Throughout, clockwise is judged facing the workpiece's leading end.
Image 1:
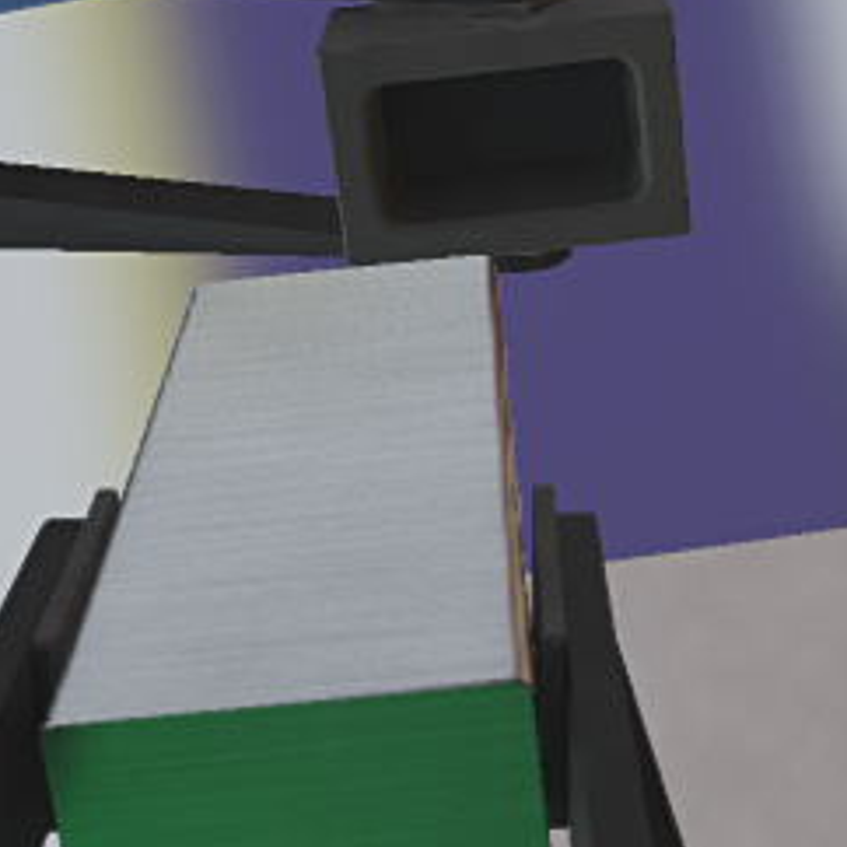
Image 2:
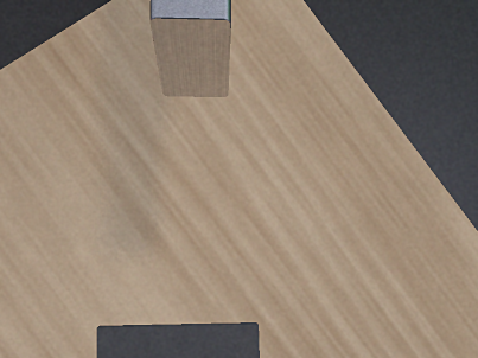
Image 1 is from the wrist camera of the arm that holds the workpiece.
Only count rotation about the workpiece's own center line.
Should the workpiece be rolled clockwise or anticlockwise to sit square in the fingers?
Anticlockwise
